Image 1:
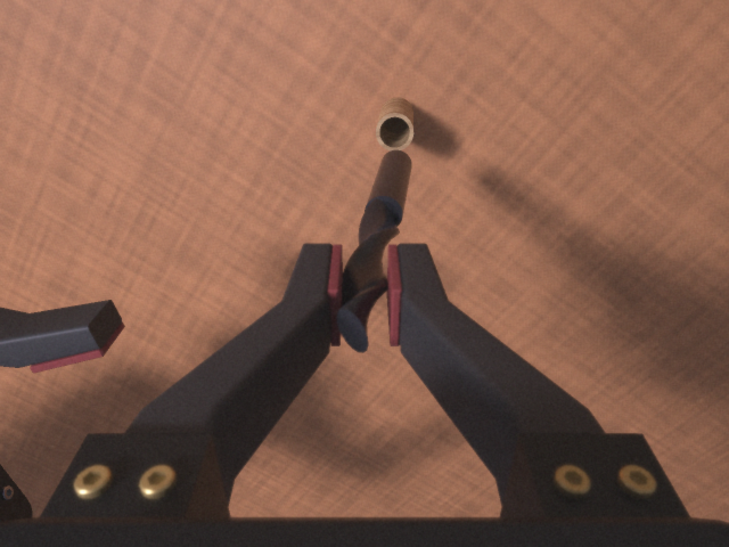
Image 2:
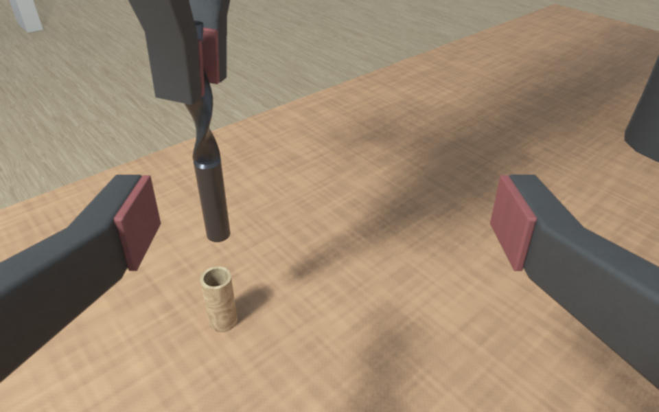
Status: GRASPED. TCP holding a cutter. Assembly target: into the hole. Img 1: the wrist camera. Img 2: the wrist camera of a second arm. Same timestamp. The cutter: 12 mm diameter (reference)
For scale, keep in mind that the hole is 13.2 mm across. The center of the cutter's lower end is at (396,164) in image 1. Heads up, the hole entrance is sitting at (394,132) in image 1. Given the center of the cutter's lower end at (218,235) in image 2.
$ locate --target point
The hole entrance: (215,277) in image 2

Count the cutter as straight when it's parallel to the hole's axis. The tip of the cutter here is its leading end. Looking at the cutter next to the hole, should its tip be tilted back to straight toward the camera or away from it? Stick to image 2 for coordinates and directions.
Its tip should be tilted back toward the camera.

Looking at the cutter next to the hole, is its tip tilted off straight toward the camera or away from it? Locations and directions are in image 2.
Its tip is tilted off away from the camera.

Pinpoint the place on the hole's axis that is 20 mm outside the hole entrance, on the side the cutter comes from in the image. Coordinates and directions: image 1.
(393,144)

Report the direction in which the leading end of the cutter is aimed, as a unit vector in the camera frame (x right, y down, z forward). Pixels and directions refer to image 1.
[0.14, -0.51, 0.85]

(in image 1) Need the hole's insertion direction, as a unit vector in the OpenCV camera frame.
[0.08, -0.49, 0.87]

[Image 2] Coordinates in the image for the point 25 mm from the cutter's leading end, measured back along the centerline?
(213,198)

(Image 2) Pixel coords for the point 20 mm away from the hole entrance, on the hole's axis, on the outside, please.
(211,251)

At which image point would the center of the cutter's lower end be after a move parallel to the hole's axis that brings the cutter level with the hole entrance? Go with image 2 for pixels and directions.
(225,276)

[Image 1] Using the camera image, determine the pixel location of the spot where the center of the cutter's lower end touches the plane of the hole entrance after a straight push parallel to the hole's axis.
(398,143)

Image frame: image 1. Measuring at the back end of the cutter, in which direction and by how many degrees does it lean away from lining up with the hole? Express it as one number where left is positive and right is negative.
+3°

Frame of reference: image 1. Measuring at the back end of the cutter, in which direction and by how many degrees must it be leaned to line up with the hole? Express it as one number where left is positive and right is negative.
-3°
